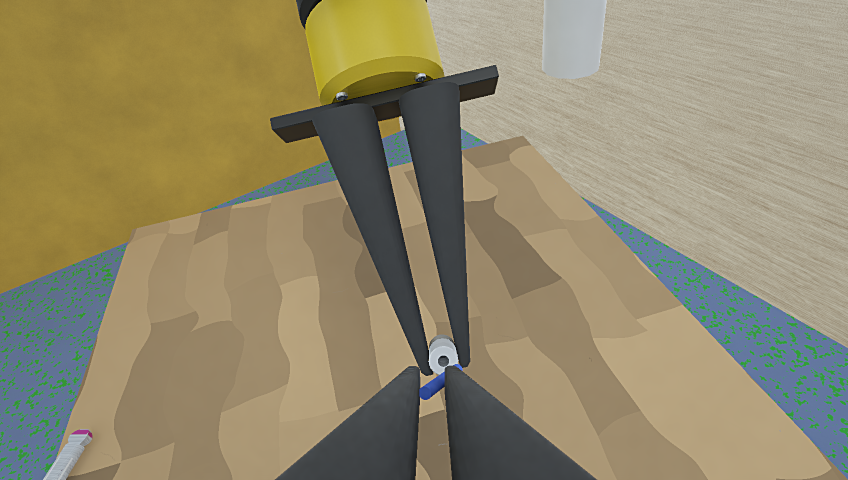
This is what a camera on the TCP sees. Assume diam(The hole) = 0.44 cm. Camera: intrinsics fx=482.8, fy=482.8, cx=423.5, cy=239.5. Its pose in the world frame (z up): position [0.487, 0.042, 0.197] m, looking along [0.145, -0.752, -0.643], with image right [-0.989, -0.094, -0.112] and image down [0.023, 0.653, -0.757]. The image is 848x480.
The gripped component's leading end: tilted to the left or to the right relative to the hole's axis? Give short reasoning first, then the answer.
Leading end at [457, 369]
30 mm back along its center line: [427, 391]
If it were straight, that would be at [462, 396]
The difference has a component of 35.3 px to the left
At about 3.25 px/mm, that's 35.3 / 3.25 = 10.9 mm
Its back end leans asin(10.9 / 30) = 21° that way, so its leading end points to the right
Answer: right
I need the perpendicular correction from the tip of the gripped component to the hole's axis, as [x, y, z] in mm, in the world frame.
[4.7, 0.0, 1.0]
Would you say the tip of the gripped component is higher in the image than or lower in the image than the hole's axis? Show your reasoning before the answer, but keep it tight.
Leading end at [457, 369], hole at [443, 361]
Gap along the axis ≈ 9.5 mm
Pushed straight in, it lands at [455, 362]
Its miss has a component of 1.7 px toward the bottom of the picture
Scale that way ≈ 2.58 px/mm
Offset = 1.7 / 2.58 = 0.7 mm
Answer: lower
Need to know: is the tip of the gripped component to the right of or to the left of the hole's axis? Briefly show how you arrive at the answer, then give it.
Leading end at [457, 369], hole at [443, 361]
Gap along the axis ≈ 9.5 mm
Pushed straight in, it lands at [455, 362]
Its miss has a component of 12.2 px to the right
Scale that way ≈ 2.58 px/mm
Offset = 12.2 / 2.58 = 4.7 mm
Answer: right
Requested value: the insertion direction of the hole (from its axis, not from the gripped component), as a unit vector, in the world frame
[0.13, -0.76, -0.64]
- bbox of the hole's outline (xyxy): [437, 355, 449, 366]
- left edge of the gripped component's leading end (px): [451, 369]
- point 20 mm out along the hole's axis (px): [445, 375]
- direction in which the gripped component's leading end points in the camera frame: [0.37, 0.02, 0.93]
